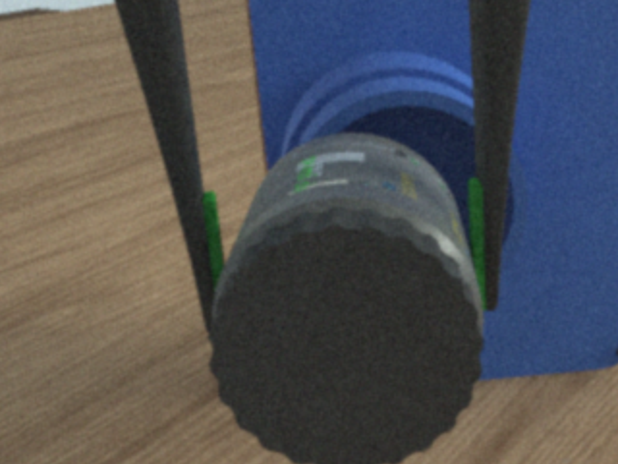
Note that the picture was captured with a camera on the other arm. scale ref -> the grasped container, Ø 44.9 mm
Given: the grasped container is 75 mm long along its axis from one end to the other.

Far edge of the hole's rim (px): (432,298)
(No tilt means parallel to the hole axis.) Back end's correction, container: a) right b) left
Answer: a
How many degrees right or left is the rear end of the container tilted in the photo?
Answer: 3° left.
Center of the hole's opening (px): (413,206)
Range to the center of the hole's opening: 26.1 cm
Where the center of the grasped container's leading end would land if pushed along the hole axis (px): (356,225)
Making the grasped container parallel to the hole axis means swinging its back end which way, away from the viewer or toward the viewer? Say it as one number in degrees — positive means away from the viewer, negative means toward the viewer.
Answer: 4
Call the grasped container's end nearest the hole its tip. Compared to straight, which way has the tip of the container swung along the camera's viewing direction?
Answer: Away from the camera
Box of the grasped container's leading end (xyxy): [259, 141, 450, 319]
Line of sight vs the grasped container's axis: 15°
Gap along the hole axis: 5.0 mm
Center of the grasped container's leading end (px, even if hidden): (357,232)
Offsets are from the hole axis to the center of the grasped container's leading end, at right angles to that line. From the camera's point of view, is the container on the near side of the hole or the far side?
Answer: The far side.
